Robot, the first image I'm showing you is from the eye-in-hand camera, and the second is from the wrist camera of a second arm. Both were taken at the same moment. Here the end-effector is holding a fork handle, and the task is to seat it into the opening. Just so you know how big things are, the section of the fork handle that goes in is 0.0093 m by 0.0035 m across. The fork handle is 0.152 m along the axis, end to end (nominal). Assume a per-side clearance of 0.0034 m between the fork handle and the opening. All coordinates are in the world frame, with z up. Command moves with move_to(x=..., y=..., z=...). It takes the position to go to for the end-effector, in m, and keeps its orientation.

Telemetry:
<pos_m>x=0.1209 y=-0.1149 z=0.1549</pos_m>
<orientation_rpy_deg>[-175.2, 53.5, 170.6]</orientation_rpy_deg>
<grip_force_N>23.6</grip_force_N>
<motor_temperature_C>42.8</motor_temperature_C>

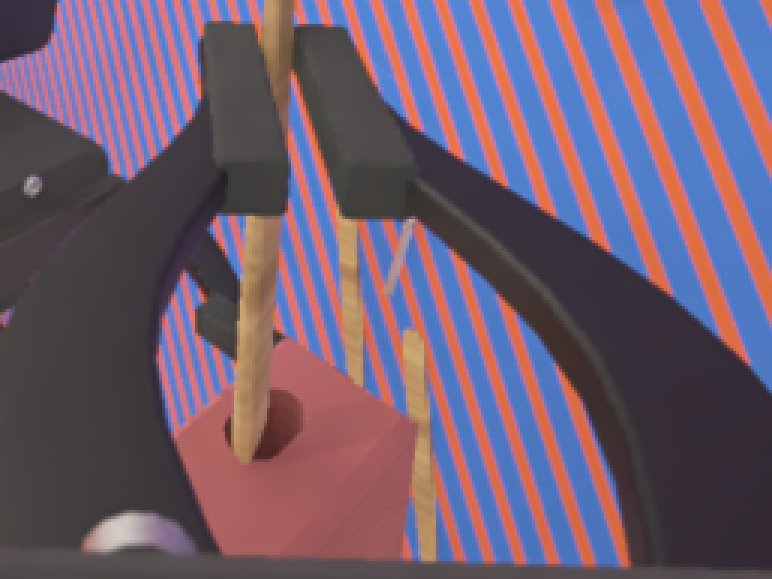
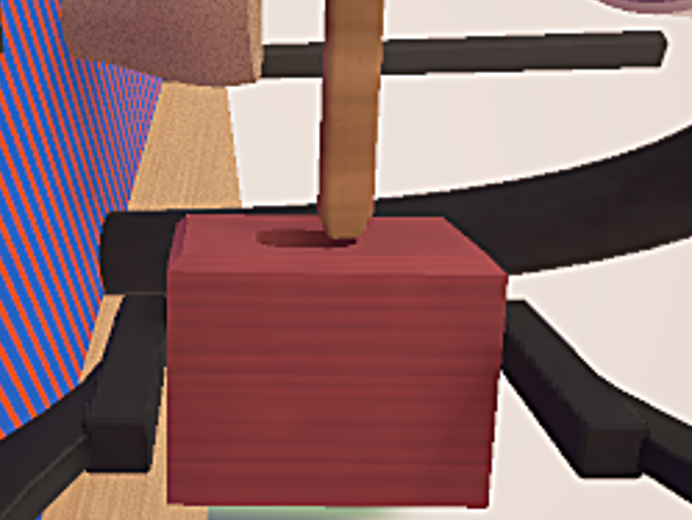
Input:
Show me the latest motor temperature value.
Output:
42.8 C
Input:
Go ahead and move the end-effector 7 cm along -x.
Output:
move_to(x=0.0509, y=-0.1149, z=0.1549)
